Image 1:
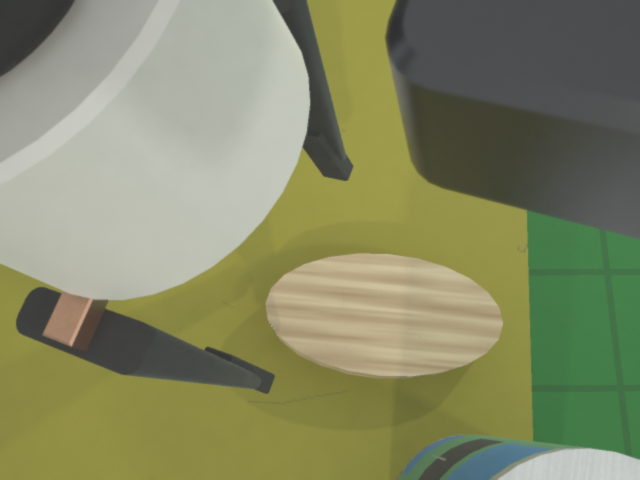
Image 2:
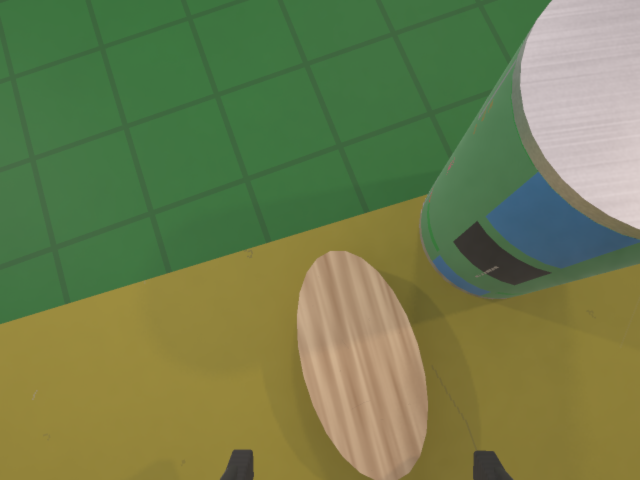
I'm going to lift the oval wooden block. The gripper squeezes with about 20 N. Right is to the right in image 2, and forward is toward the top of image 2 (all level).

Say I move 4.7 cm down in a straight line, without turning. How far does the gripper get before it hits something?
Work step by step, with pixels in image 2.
Path of the gripper's tip: [362, 464] to [356, 438]
Height above the table: 3.7 cm to -1.1 cm
After 3.5 cm, a finger hits the table at [463, 455].
Answer: About 3.5 cm
